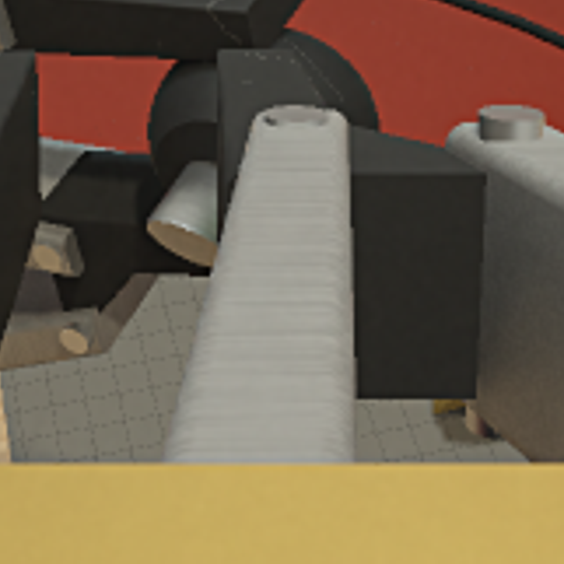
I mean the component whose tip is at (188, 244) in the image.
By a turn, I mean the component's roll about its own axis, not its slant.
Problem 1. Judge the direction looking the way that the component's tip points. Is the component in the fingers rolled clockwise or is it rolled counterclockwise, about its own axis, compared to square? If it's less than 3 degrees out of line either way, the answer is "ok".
counterclockwise

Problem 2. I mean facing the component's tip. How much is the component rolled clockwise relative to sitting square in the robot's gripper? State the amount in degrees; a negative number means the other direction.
24
